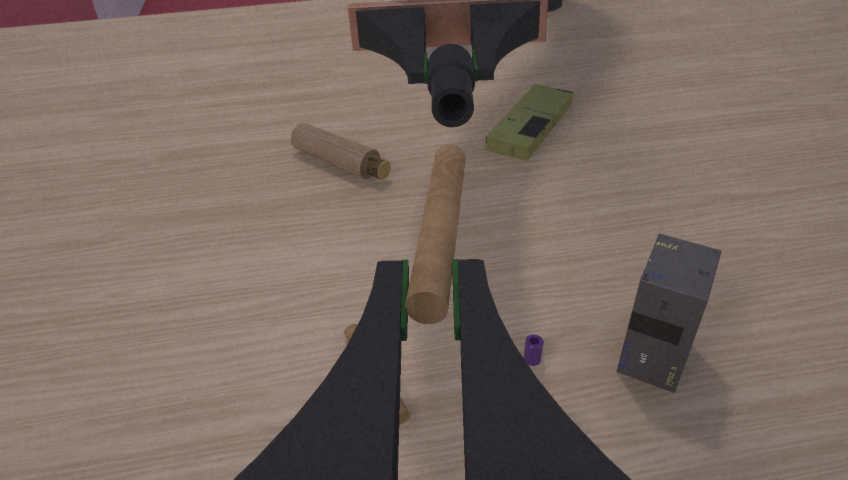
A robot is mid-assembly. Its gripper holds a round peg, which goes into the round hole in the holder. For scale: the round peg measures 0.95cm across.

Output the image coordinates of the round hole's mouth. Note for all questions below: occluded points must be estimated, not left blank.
(452, 108)
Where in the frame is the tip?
(450, 158)
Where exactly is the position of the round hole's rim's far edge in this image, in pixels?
(453, 121)
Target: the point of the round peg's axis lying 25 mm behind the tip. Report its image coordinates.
(443, 202)
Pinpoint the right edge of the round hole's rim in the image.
(467, 107)
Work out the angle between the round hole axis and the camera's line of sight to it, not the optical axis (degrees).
25.0
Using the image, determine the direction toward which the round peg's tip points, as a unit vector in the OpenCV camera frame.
[0.12, -0.58, 0.81]
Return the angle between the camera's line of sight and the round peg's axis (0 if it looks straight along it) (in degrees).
29.0
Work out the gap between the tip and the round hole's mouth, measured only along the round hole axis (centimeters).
2.6
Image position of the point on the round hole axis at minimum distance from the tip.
(454, 145)
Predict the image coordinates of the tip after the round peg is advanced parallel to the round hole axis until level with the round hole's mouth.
(448, 119)
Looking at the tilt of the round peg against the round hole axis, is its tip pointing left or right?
right
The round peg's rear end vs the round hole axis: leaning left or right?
left
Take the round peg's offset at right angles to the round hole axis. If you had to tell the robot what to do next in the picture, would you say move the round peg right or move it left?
I'd say move it right.
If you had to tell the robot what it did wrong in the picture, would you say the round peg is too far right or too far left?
I'd say it's too far left.
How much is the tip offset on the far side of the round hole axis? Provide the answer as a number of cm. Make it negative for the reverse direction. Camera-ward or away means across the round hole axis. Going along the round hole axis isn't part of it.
0.4
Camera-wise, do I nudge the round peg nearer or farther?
nearer
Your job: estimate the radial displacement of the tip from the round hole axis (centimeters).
0.4
